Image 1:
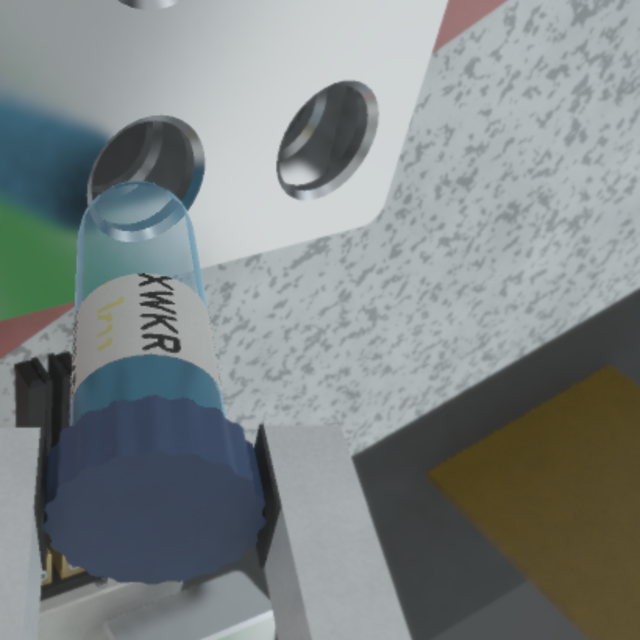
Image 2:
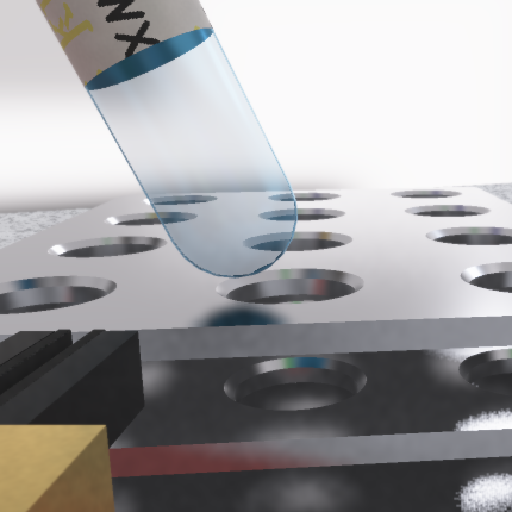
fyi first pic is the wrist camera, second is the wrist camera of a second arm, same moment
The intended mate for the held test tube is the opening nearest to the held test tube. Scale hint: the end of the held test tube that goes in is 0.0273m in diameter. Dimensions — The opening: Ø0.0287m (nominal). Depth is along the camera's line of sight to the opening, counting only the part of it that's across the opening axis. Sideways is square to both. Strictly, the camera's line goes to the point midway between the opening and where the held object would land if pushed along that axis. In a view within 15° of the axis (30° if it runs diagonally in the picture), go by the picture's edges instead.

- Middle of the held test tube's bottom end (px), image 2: [261, 269]
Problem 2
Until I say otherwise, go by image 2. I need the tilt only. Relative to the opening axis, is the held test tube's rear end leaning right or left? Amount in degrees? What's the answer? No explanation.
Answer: 24 deg left
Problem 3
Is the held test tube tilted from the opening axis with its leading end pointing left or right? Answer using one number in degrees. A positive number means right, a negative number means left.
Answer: +24
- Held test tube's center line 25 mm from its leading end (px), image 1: [137, 270]
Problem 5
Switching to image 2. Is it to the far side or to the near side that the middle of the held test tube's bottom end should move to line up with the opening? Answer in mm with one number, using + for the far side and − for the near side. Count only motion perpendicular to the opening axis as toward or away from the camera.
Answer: +4.3
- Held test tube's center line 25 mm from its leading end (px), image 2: [204, 161]
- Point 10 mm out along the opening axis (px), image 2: [288, 240]
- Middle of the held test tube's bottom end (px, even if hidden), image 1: [134, 213]
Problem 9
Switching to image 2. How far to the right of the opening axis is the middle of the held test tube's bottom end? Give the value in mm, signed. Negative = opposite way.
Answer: -6.1
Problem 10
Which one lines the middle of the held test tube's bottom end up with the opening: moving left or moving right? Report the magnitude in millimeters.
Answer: 6.1 mm right
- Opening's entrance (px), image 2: [291, 284]
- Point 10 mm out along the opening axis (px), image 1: [166, 200]
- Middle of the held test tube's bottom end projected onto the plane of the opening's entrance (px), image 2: [263, 290]
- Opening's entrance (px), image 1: [147, 182]
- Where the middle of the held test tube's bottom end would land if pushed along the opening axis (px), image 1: [125, 204]
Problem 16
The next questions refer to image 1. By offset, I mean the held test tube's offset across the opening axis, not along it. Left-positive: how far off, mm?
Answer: 7.5 mm
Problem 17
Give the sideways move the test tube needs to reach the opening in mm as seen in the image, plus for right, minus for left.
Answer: +7.5 mm
